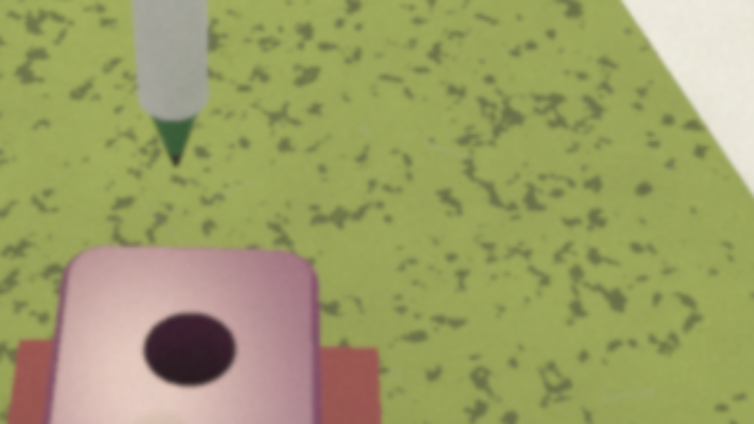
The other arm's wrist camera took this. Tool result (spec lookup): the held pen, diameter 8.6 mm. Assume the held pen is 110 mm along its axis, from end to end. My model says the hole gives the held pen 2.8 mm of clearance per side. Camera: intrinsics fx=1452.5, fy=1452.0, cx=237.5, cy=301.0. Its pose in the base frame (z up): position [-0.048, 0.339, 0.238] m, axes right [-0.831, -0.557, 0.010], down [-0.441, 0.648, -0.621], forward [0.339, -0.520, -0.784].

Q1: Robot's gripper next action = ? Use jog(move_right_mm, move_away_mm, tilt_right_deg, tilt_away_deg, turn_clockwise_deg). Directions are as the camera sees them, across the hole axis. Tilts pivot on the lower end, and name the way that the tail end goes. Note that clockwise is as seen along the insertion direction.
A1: jog(1.1, -1.7, 0, 0, 0)

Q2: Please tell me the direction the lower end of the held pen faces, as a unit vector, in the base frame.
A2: [0.00, 0.00, -1.00]

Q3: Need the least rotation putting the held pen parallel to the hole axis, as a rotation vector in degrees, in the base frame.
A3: [0, 0, 0]

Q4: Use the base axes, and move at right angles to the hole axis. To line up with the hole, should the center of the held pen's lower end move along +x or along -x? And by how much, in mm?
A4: -x, 1.9 mm

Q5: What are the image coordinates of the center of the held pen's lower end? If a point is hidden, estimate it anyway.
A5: (176, 164)

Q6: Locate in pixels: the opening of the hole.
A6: (189, 348)

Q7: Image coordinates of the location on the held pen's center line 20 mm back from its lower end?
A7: (171, 49)

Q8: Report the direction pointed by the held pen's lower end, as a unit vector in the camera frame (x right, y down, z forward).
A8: [-0.01, 0.62, 0.78]

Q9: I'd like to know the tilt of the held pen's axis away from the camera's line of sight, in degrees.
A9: 44 deg

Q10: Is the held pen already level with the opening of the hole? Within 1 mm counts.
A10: no

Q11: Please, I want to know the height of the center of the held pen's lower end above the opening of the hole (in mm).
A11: 38.1 mm

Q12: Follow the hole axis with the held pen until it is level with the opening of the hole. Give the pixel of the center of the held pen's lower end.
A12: (182, 340)

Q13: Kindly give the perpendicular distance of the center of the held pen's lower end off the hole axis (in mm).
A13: 2.0 mm
